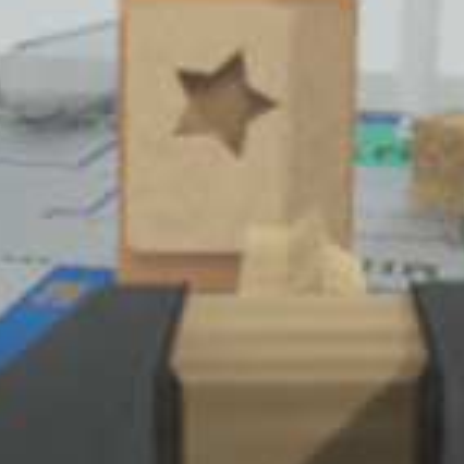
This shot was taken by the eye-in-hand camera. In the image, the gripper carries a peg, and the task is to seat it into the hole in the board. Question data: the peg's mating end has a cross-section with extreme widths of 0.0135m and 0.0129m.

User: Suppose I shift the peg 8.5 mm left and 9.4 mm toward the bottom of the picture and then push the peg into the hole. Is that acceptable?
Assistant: No. That move goes the wrong way. Swing the peg's tail end 3.8° right, pivoting on its tip. Move the peg 8.5 mm left and 9.4 mm toward the top of the picture. Then push it straight in.

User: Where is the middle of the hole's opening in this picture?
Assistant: (221, 104)

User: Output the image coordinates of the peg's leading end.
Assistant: (299, 260)

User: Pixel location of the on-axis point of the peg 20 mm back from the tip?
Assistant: (299, 326)

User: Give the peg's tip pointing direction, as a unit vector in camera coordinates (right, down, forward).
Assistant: [-0.04, -0.15, 0.99]

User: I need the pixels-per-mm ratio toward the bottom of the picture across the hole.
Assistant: 6.5

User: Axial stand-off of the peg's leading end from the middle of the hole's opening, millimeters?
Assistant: Can't tell exactly from nearly end-on: probably 36 to 55 mm. A side view would help.

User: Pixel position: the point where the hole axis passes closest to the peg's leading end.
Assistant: (222, 182)

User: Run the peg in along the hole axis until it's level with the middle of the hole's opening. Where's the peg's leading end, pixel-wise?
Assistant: (279, 164)
